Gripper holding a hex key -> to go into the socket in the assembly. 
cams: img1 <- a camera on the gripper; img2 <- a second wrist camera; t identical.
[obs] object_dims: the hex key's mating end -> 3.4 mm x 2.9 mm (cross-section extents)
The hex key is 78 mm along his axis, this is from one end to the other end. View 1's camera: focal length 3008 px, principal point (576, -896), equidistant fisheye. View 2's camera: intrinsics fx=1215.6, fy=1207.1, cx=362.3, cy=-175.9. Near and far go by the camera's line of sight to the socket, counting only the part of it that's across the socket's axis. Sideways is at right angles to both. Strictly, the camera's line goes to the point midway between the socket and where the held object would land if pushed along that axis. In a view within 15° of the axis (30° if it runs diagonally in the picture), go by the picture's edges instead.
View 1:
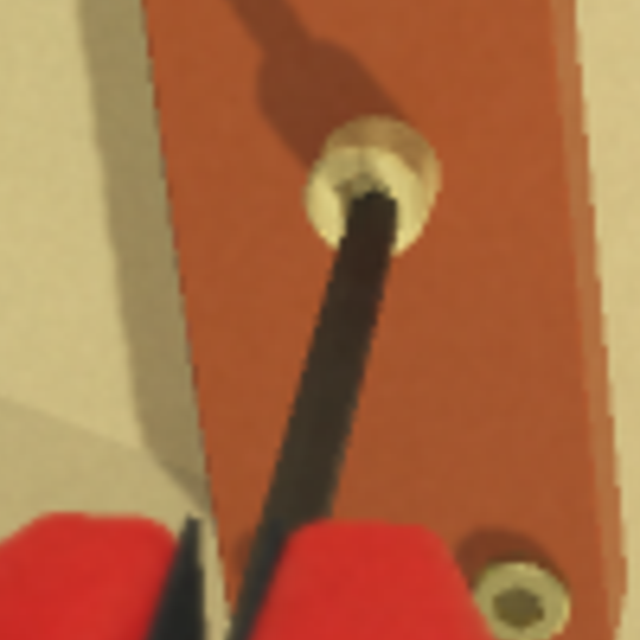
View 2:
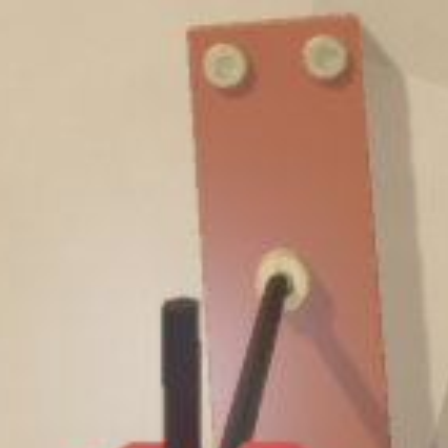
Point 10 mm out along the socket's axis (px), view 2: (283, 306)
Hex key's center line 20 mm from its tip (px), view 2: (262, 341)
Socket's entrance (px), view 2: (282, 285)
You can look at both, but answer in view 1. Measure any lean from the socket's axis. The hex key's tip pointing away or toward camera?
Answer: away
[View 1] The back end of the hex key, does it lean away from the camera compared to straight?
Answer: No
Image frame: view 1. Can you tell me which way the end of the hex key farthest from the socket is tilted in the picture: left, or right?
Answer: Right
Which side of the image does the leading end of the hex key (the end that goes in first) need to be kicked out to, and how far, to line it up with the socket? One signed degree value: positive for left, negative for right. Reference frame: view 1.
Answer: -3°
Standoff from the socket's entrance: 0 mm
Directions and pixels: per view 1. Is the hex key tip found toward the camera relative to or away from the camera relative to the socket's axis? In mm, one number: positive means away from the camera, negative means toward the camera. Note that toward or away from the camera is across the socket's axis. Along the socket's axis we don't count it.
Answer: 0
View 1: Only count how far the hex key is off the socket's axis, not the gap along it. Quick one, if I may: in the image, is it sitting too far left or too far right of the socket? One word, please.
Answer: right
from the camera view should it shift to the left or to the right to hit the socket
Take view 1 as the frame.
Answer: to the left
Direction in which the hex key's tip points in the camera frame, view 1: [0.03, 0.01, 1.00]
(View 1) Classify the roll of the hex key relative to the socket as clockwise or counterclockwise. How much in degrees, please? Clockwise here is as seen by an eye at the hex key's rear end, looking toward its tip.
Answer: Unclear from this view: somewhere between 15° clockwise and 16° counterclockwise. I'd look again from closer, or from another side.
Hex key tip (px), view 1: (375, 213)
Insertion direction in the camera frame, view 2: [-0.07, 0.09, 0.99]
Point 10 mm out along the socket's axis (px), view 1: (331, 276)
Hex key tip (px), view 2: (277, 283)
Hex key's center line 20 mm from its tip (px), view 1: (342, 339)
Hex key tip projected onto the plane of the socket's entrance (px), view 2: (277, 282)
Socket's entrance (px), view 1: (364, 205)
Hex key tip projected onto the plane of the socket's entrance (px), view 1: (376, 210)
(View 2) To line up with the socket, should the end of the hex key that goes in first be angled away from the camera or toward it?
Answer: away
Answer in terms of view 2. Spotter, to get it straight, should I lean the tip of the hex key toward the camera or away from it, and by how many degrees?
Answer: Away from the camera, 5°
